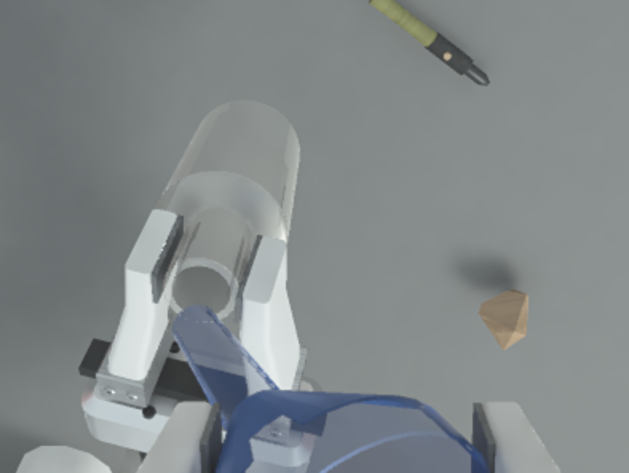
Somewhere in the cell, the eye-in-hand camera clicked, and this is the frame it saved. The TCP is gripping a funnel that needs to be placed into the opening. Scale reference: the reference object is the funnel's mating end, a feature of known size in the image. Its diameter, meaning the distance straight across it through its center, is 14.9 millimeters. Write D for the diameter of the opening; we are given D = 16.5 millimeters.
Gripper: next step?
Swing the funnel's back end 28 degrees left and 14 degrees away from the camera, pivoting on its leading end. Shift the funnel 0.9 mm left and 2.9 mm toward the camera. Then push it straight in.

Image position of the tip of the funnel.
[194, 324]

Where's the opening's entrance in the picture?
[201, 291]

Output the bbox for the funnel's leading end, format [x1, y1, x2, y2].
[172, 304, 215, 344]

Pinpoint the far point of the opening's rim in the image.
[193, 314]

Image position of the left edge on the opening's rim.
[172, 283]

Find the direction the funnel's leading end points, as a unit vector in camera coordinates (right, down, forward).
[-0.49, -0.34, 0.80]

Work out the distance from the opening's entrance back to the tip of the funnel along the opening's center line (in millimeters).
11.2 mm

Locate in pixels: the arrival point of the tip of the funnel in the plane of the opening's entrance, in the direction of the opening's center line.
[201, 300]
